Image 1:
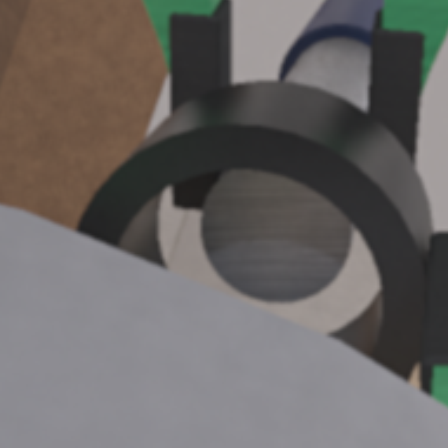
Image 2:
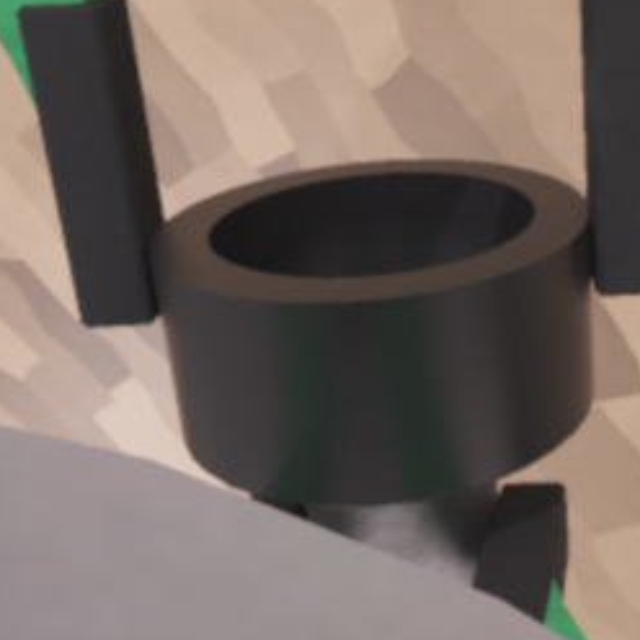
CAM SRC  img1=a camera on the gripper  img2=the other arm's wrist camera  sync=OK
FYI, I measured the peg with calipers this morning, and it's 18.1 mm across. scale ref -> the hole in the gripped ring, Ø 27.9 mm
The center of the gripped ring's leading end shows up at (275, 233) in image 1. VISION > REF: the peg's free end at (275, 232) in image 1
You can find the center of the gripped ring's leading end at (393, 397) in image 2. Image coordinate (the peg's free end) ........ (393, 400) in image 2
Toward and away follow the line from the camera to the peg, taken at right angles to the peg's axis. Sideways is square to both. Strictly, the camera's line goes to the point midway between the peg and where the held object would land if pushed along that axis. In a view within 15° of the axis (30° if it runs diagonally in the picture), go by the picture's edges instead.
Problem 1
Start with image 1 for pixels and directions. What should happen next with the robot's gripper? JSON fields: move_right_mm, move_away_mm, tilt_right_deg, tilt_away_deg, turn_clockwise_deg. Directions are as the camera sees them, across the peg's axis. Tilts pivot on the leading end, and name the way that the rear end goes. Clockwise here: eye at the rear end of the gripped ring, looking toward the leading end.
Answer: {"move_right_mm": 0.0, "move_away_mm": 0.0, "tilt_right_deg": 0, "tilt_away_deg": 0, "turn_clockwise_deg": 0}
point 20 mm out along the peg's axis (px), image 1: (240, 310)
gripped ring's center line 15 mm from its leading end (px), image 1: (249, 289)
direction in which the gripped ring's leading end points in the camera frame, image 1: [0.08, -0.20, 0.98]
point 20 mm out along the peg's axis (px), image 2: (371, 193)
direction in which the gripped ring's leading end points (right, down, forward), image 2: [0.04, 0.93, 0.37]
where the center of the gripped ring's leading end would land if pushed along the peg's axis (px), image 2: (393, 400)
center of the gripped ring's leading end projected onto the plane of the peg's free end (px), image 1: (275, 232)
